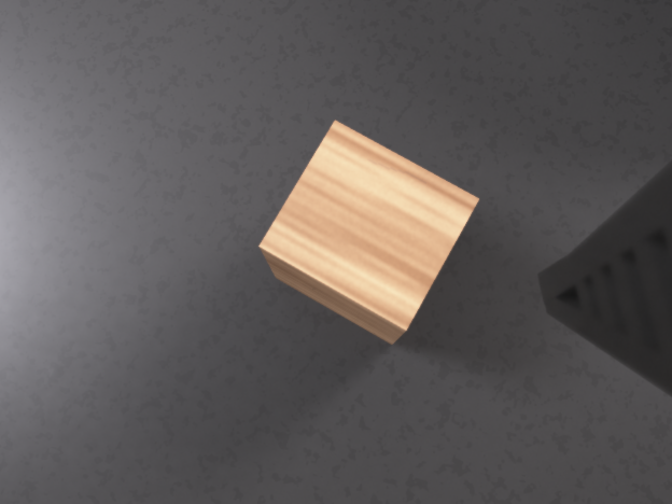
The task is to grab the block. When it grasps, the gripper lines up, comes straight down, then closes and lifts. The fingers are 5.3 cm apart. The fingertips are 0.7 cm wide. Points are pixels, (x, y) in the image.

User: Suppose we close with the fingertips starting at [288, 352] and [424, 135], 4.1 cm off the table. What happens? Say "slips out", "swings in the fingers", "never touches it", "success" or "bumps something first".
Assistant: success
